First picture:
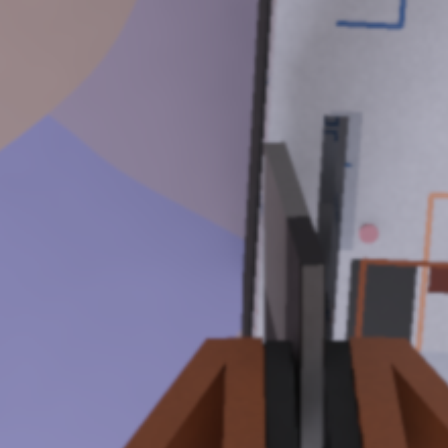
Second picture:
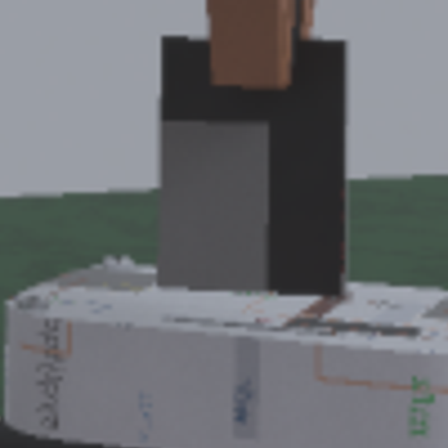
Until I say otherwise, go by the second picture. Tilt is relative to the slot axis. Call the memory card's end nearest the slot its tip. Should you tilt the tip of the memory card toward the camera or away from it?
away
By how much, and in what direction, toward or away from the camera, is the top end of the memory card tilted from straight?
5° away from the camera
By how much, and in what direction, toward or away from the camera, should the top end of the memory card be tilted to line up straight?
5° toward the camera
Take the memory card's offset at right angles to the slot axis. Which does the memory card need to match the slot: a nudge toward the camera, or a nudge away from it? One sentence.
It needs a nudge away from the camera.
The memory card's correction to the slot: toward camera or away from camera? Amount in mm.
Away from camera, 5.6 mm.
